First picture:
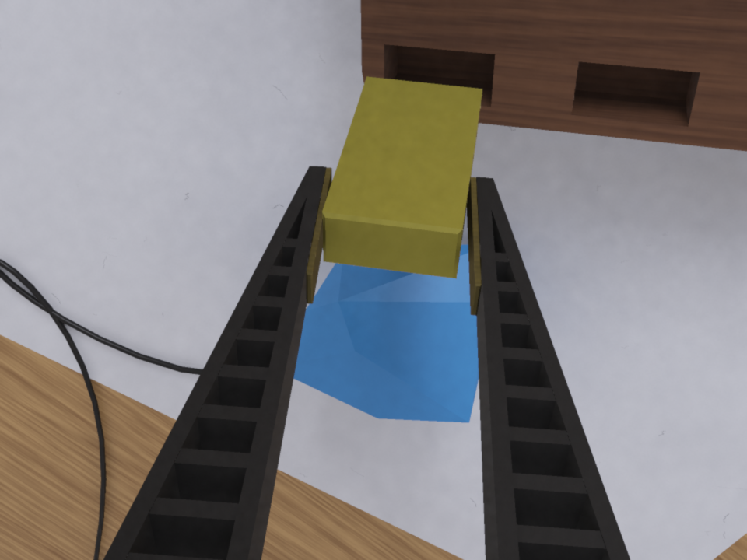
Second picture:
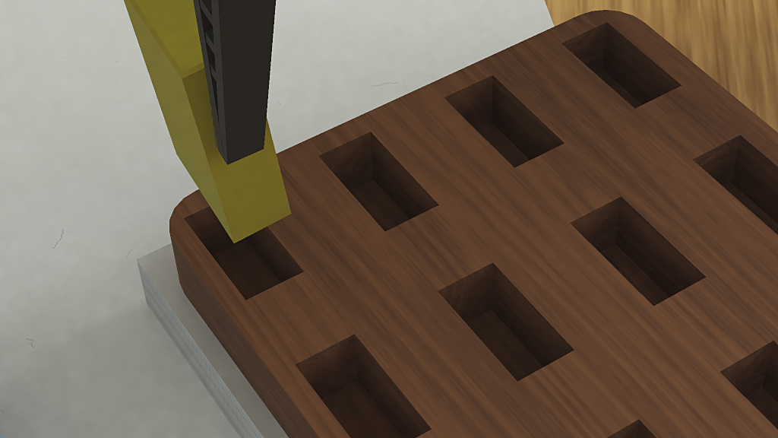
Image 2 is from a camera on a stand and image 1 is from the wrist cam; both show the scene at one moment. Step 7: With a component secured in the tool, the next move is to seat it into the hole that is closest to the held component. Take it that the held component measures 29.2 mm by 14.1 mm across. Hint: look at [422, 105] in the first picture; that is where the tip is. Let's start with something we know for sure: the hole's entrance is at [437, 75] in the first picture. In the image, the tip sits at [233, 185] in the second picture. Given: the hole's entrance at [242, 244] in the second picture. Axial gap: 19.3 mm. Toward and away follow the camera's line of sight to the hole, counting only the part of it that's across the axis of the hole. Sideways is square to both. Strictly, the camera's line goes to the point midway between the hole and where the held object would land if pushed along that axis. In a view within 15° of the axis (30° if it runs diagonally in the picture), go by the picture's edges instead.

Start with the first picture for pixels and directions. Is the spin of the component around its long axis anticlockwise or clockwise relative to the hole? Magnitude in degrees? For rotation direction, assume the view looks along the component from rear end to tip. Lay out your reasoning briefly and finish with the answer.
Across its tip, its midline runs from [369, 99] to [476, 111]
Matched to the hole, that would run from [369, 101] to [477, 108]
So it's rolled about 3° clockwise
=> Clockwise, 3°

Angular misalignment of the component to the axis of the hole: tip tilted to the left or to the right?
Left

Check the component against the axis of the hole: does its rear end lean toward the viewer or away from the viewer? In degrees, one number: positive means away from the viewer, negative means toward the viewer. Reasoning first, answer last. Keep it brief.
If it were straight, the component would be seen about 27° from end-on
It's seen about 33° from end-on
Its rear end leans 33 - 27 = 6° away from the viewer, so its tip points toward the viewer
=> 6

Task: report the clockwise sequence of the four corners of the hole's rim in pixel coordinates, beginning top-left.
[384, 44], [495, 54], [490, 106], [384, 95]

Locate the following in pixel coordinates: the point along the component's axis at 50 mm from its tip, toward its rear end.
[394, 230]

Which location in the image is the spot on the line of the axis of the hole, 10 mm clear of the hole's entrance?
[430, 90]

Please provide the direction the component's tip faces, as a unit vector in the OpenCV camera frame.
[0.16, -0.68, 0.71]

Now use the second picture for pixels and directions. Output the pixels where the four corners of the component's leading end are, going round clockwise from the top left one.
[181, 156], [230, 132], [287, 215], [236, 241]

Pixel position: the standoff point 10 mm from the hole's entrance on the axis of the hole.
[238, 214]

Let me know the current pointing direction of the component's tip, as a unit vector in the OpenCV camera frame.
[0.10, 0.57, 0.81]

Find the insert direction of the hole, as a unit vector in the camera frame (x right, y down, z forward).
[0.03, 0.68, 0.73]

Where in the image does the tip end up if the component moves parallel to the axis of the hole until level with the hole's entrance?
[242, 243]

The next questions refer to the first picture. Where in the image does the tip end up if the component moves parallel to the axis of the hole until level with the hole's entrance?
[437, 75]
